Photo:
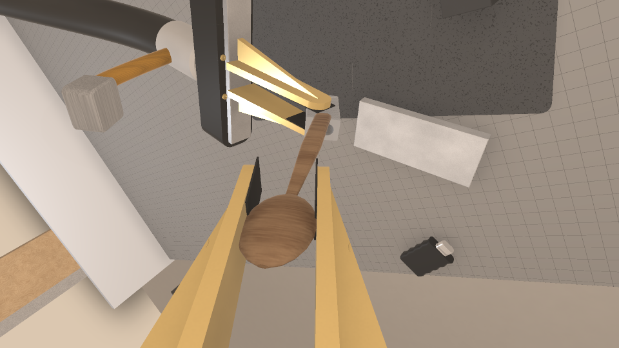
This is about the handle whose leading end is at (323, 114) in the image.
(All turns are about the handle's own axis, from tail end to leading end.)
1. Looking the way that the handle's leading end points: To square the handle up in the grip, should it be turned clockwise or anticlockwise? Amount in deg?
0 degrees
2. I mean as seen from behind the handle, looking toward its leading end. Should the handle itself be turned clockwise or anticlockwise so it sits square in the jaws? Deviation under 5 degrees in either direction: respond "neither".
neither
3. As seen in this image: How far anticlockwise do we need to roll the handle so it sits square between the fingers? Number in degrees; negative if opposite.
0
